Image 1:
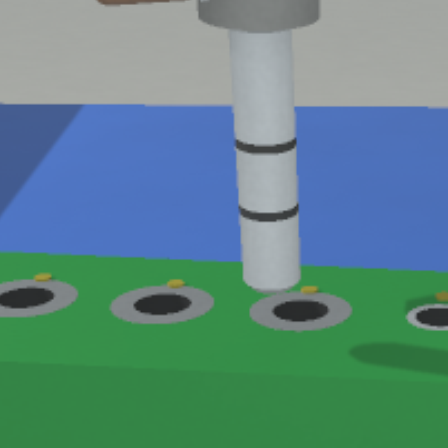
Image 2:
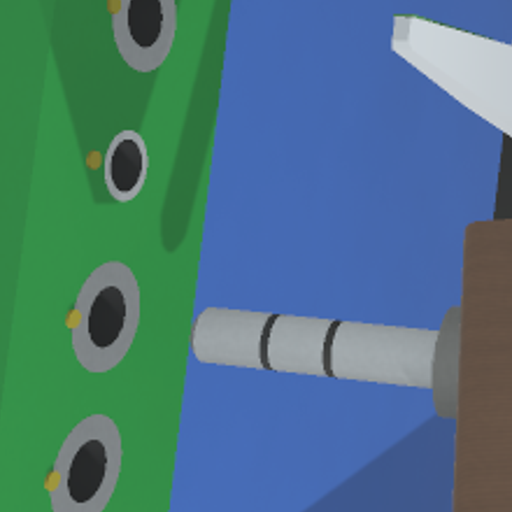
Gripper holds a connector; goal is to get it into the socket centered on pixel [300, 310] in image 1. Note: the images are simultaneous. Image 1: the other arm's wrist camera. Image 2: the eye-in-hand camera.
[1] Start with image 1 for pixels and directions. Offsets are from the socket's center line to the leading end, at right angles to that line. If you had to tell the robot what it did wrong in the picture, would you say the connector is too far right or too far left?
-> I'd say it's too far left.
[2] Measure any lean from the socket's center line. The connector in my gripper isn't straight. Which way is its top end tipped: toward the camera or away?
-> Toward the camera.
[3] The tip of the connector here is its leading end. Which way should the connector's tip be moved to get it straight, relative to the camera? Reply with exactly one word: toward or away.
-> toward
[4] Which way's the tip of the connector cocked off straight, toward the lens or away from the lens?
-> Away
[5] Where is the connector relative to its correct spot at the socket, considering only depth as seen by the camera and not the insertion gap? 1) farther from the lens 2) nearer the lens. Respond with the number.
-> 2
